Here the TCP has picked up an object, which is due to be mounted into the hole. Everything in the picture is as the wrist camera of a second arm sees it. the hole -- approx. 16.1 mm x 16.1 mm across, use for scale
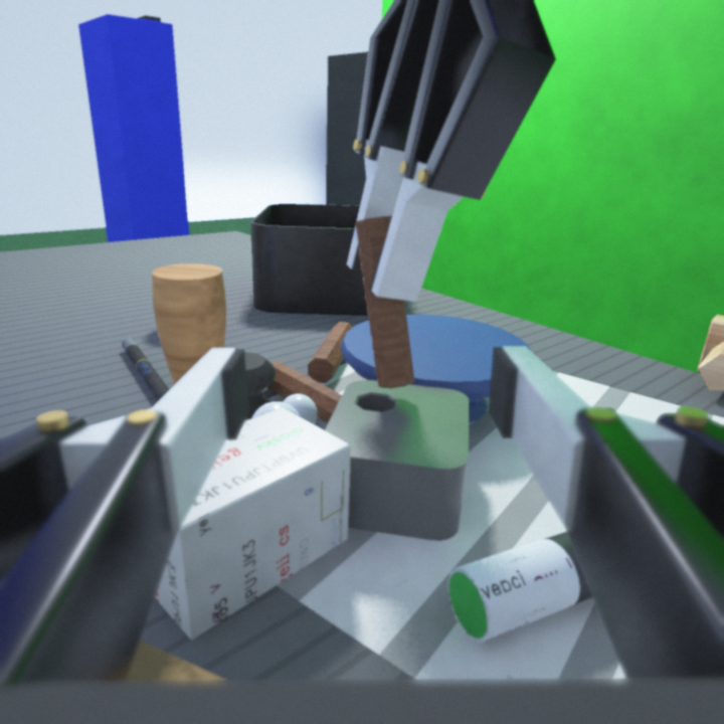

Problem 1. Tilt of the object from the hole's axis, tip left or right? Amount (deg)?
11 deg right

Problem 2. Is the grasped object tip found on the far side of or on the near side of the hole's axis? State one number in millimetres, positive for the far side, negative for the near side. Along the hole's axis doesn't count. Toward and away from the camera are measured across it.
3.1

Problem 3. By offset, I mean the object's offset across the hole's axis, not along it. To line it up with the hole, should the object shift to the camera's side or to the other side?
the camera's side

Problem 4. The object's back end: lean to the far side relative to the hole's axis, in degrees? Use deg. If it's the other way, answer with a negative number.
11

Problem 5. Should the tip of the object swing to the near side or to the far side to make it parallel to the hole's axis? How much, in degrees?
11 deg to the far side
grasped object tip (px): [396, 383]
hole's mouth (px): [375, 401]
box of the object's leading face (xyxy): [379, 379, 412, 388]
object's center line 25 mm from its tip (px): [388, 326]
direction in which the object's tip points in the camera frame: [0.14, 0.97, 0.19]
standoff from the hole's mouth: 7.6 mm
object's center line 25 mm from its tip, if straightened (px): [399, 328]
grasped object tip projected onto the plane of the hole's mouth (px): [395, 399]
